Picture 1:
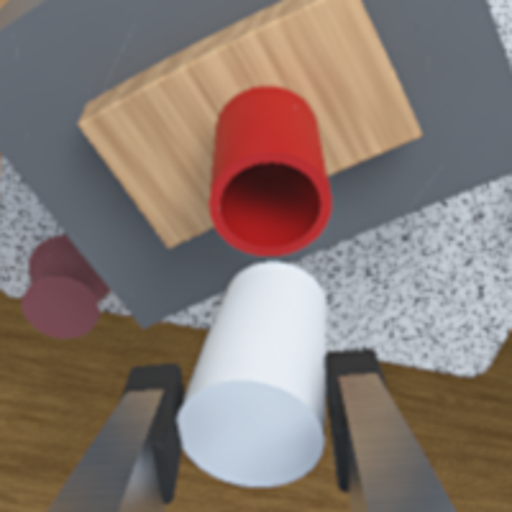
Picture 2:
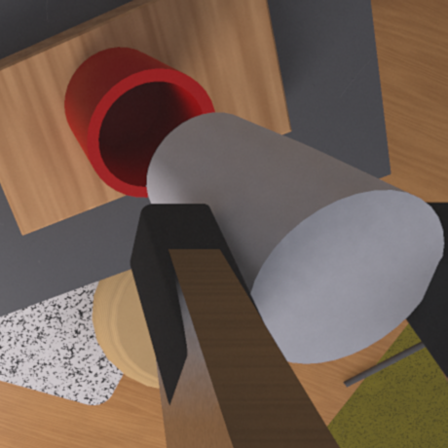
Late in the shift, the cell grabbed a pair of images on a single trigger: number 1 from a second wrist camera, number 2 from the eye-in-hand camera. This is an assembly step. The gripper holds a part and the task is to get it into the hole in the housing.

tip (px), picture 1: (276, 305)
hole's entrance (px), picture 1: (270, 206)
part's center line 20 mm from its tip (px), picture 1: (265, 359)
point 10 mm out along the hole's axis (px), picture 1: (271, 225)
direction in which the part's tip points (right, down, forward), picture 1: [0.11, -0.67, 0.73]
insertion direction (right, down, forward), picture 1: [-0.04, -0.72, 0.69]
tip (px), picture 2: (204, 171)
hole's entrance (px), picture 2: (151, 136)
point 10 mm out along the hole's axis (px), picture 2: (161, 146)
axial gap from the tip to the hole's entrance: 40 mm
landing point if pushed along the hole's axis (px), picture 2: (152, 125)
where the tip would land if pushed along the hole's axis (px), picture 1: (271, 214)
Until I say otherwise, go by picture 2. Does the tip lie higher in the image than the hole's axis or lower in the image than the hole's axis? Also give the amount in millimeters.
higher, 3 mm
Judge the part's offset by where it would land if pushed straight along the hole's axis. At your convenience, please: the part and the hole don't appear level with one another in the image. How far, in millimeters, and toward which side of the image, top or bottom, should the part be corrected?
Toward the bottom, 3 mm
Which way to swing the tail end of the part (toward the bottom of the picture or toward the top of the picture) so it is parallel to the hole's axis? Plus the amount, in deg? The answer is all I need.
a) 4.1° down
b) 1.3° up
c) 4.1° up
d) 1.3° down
c
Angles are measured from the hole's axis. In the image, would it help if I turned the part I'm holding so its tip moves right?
Yes
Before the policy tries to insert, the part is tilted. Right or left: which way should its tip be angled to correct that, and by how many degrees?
Right, 8.1 degrees
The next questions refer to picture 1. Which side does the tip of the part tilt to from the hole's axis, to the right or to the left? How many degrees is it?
right, 8.2°
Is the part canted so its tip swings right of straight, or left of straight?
Right
